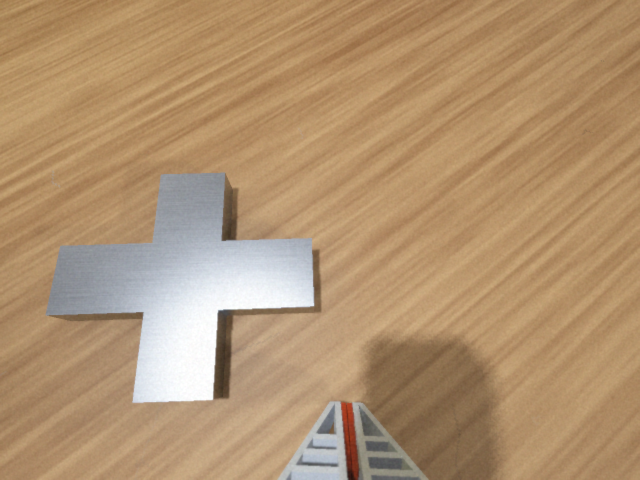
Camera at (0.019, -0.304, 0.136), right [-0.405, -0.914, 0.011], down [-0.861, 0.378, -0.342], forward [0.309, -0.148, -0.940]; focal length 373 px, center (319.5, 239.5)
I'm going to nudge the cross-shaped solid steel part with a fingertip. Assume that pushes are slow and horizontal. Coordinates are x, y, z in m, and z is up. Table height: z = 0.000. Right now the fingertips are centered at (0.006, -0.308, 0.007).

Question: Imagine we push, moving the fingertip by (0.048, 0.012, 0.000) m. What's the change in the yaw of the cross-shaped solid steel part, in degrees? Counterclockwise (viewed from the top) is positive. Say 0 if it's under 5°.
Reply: 11
